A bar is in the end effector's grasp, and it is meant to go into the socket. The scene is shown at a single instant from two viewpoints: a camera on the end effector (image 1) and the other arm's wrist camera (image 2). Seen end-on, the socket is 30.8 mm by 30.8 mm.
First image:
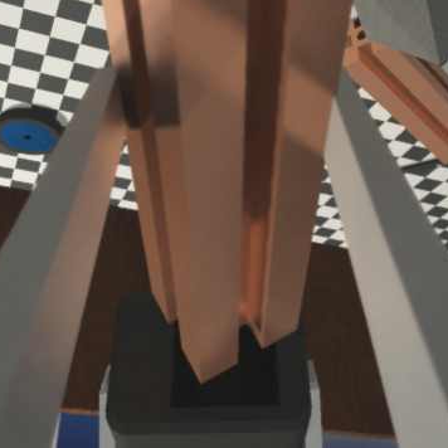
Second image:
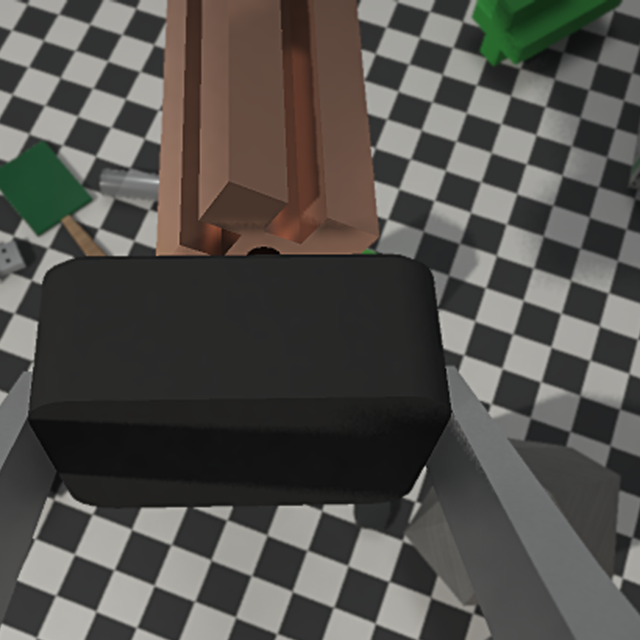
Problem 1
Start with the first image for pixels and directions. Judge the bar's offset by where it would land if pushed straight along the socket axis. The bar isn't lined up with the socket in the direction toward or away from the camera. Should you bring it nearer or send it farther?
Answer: Nearer
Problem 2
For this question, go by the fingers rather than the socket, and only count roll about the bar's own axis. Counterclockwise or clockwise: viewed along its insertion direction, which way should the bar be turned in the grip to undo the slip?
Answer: It should be turned clockwise in the grip.
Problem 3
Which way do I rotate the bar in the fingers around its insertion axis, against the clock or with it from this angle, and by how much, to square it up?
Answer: With the clock, 29°
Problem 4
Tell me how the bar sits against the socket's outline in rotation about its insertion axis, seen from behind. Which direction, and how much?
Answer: Counterclockwise, 29 degrees
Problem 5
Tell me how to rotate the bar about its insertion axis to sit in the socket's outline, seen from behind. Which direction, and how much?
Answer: Clockwise, 29 degrees
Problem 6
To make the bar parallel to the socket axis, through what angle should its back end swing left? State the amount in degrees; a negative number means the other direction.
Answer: 0
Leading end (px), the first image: (223, 310)
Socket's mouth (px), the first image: (224, 352)
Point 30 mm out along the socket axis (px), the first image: (223, 304)
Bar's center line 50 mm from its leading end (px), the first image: (221, 208)
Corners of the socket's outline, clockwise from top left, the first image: (174, 305), (273, 303), (280, 405), (170, 407)
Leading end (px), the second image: (263, 257)
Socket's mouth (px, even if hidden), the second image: (268, 324)
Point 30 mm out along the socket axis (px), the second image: (263, 185)
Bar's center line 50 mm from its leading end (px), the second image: (258, 58)
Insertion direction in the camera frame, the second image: [0.03, 0.91, -0.42]
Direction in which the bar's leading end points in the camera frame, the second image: [0.02, 0.91, -0.41]
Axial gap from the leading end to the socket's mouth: 17 mm
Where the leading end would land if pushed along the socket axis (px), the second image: (266, 339)
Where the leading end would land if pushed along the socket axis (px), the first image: (223, 337)
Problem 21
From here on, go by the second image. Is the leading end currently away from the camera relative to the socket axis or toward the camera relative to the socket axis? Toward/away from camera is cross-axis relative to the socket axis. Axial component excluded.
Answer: Away
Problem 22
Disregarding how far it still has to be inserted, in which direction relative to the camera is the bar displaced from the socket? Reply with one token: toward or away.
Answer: away
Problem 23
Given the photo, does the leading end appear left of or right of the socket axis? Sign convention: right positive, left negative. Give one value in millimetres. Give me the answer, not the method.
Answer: 0
